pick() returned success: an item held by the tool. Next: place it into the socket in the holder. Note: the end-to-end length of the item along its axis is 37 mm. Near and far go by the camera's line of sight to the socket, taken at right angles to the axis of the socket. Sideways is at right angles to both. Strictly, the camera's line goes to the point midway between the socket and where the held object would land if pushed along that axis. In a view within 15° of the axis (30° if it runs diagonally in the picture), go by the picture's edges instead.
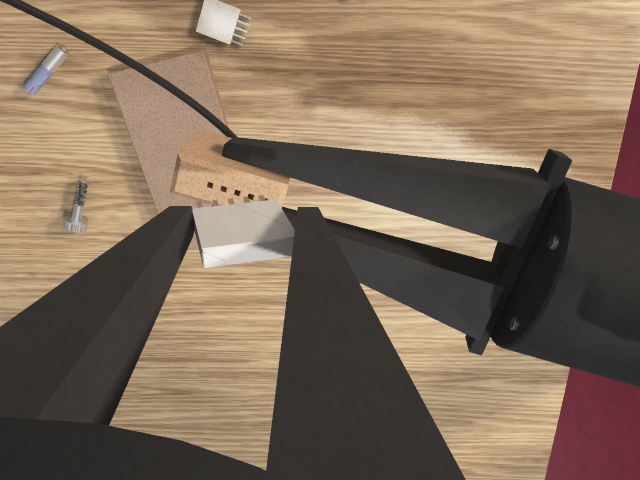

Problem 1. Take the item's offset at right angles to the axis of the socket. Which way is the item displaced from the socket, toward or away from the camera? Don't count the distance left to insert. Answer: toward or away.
toward
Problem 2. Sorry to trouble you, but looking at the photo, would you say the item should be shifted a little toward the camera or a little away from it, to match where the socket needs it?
away
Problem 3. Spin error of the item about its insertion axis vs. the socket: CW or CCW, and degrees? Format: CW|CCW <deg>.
CCW 17
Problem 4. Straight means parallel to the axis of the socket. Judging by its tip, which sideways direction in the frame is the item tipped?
Left
